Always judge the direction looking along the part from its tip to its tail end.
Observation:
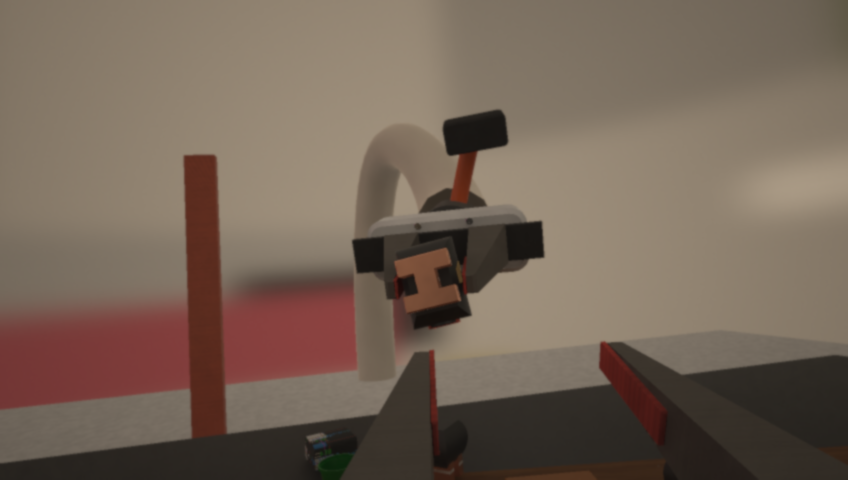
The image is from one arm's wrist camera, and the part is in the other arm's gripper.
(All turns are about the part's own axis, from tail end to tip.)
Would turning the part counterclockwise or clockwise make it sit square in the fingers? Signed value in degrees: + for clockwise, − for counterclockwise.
10
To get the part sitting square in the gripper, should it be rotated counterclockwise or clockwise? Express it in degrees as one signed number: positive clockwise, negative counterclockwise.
10
